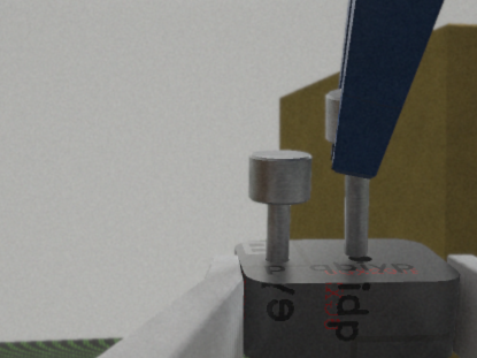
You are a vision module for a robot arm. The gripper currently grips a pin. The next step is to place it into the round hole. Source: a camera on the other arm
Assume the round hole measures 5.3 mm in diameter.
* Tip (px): (355, 252)
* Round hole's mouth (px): (360, 258)
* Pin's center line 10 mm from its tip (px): (356, 210)
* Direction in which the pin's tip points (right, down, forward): [0.06, 0.93, 0.36]
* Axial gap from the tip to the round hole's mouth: 1.4 mm
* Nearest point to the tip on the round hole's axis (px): (360, 252)
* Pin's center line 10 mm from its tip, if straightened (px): (358, 209)
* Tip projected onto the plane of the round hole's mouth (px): (355, 258)
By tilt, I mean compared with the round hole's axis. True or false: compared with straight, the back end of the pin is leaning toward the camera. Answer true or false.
true
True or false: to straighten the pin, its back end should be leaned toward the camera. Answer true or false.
false
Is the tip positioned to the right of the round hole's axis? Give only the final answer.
No
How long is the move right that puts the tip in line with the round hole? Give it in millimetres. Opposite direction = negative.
1.0
